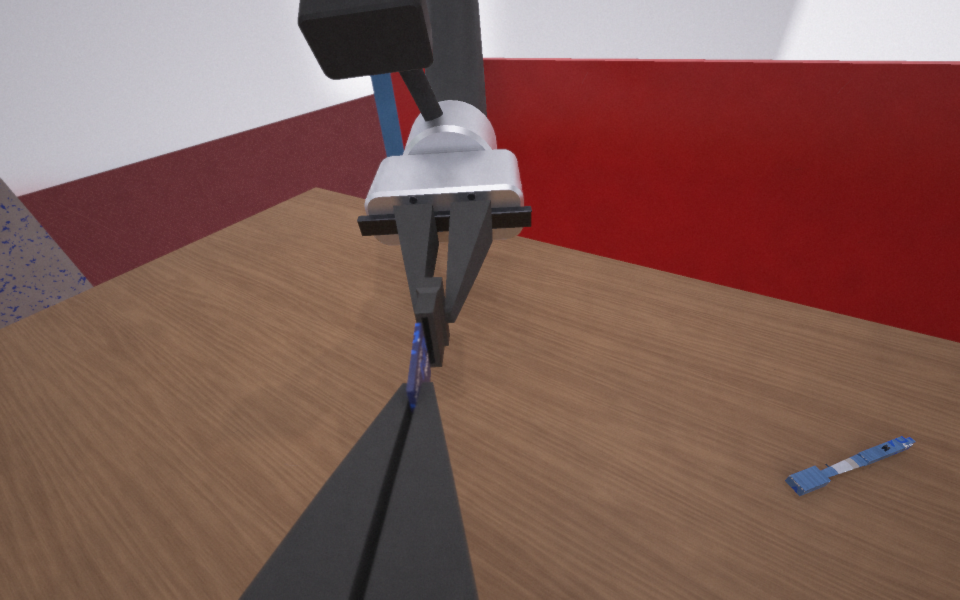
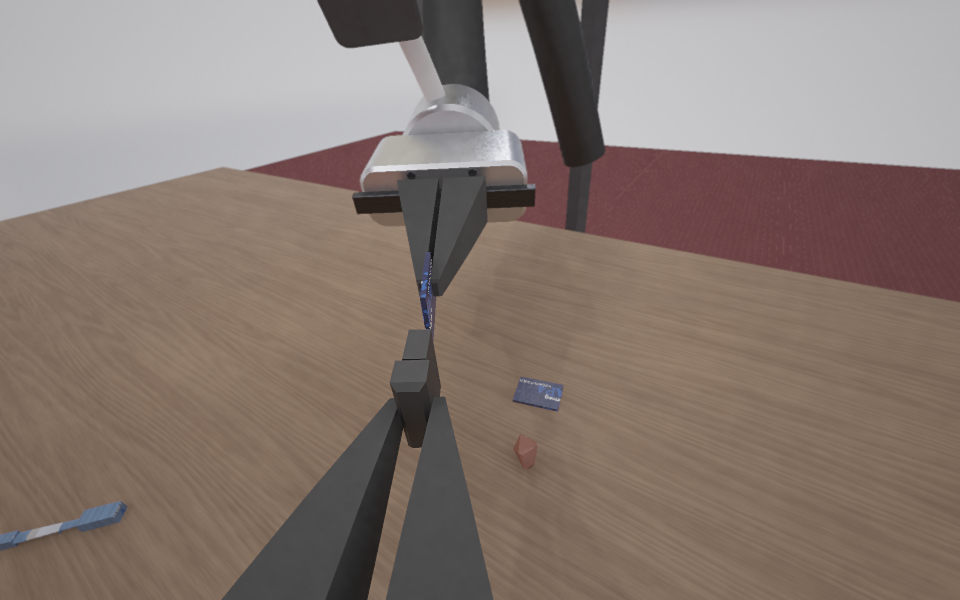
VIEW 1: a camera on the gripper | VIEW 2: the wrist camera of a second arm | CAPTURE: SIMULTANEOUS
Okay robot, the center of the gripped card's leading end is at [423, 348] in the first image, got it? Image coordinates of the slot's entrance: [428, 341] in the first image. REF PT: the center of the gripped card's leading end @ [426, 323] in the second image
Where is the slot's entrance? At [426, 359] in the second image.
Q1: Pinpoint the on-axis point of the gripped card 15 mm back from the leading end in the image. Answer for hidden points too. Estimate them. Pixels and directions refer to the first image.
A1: [420, 377]

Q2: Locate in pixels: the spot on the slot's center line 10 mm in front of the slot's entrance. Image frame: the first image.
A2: [425, 358]

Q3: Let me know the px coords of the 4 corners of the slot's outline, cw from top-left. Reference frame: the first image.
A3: [421, 317], [427, 317], [435, 363], [429, 363]

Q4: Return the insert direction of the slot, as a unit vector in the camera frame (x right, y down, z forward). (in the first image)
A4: [0.01, -0.55, 0.83]

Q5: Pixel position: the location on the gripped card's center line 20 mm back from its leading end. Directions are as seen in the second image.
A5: [429, 291]

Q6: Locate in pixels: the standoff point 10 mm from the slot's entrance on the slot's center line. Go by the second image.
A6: [429, 339]

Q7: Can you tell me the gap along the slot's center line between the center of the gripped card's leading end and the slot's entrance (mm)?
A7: 11.9

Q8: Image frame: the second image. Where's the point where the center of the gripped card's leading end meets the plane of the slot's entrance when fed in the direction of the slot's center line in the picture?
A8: [422, 345]

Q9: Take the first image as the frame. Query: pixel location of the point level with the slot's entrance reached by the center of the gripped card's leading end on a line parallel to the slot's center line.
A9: [427, 328]

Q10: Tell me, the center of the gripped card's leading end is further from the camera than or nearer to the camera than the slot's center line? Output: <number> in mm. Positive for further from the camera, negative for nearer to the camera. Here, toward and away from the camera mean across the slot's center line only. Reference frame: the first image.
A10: -6.4

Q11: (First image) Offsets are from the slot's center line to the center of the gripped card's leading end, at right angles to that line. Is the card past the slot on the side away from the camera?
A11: No

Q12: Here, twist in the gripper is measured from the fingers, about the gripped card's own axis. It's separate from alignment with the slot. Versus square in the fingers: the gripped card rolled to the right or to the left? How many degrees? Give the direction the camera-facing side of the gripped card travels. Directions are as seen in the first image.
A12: 1° left

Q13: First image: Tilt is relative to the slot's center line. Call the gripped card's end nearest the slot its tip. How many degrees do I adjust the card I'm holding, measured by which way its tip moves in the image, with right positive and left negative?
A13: 4°

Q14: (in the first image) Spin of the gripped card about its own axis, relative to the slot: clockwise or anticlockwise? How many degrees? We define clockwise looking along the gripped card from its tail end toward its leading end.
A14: 1° anticlockwise

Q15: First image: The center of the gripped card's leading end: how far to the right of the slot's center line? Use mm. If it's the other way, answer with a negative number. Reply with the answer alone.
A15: -1.5
